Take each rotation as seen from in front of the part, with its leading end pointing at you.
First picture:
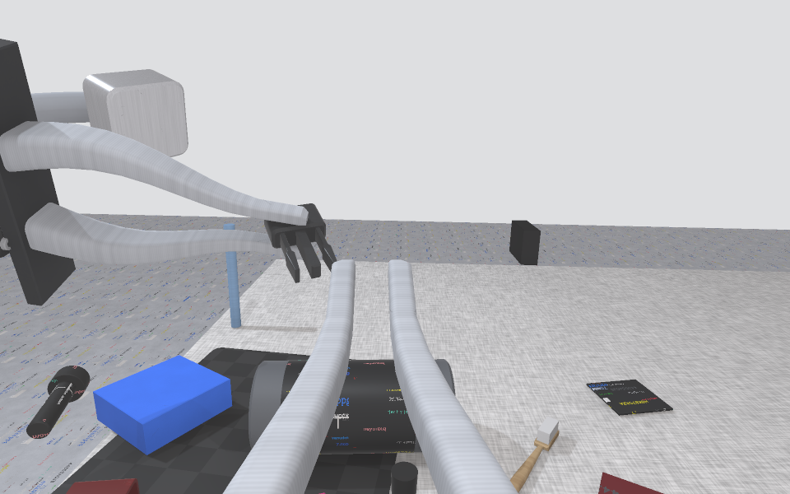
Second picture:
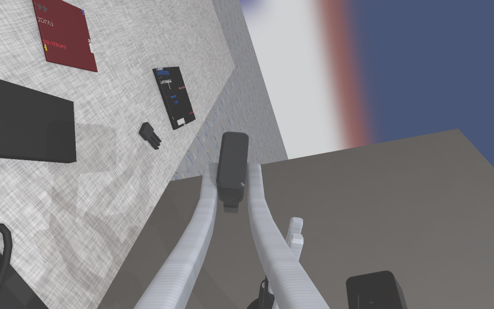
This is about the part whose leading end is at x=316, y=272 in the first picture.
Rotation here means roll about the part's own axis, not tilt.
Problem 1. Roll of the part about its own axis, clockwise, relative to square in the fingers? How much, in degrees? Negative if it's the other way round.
-5

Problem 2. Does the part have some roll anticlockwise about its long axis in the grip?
Yes
